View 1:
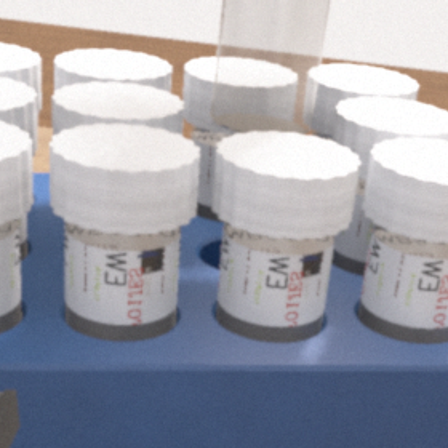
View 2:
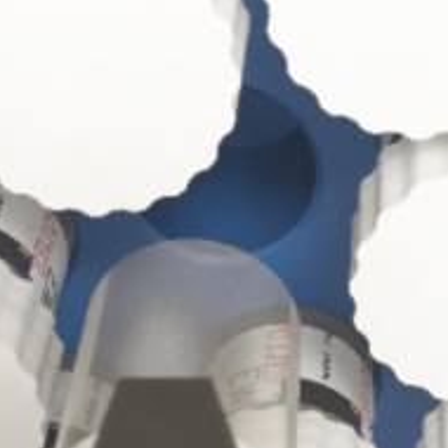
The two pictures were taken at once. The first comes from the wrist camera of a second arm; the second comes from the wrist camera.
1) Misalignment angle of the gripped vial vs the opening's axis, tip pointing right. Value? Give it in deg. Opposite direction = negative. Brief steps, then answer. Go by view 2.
Tip at [193, 329]
10 mm back along its center line: [187, 378]
If it were straight, that would be at [185, 381]
The difference has a component of 1.6 px right
At about 8.9 px/mm, that's 1.6 / 8.9 = 0.2 mm
Its back end leans asin(0.2 / 10) = 1° that way, so its tip points left
=> -1
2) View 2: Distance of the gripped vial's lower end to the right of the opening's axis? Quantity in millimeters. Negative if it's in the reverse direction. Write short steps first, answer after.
Tip at [193, 329], opening at [219, 177]
Gap along the axis ≈ 34.8 mm
Pushed straight in, it lands at [219, 177]
Its miss has a component of 0.3 px left
Scale that way ≈ 7.47 px/mm
Offset = 0.3 / 7.47 = 0.0 mm
=> 0.0
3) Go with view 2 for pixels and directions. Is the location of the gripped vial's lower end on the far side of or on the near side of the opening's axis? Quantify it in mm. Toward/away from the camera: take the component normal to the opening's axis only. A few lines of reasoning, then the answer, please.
View 2: tip at [193, 329], opening at [219, 177]
View 1: tip at [260, 125], opening at [247, 254]
Let g be the gap along the axis, d the offset away from view 2's camera, and s the offset to the right in view 2
s ≈ 0.0 mm
In view 2 it looks 17.5 mm out along the axis: 0.51 g + 0.86 d = 17.5
In view 1 it looks 32.0 mm out along the axis: 0.92 g - 0.38 d - 0.1 s = 32.0
Solving: g = 34.7 mm, d = -0.2 mm
=> 0.2 mm to the near side
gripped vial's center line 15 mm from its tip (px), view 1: [268, 63]
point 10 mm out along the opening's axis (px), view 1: [250, 219]
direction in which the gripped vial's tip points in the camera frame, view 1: [-0.13, 0.87, 0.47]
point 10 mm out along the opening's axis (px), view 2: [212, 217]
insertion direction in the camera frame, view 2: [0.11, -0.69, 0.72]
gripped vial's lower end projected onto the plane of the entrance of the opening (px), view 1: [247, 254]
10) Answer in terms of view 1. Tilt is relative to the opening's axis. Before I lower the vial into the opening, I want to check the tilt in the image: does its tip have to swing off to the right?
Yes
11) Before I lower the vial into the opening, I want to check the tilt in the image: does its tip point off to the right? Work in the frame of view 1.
No
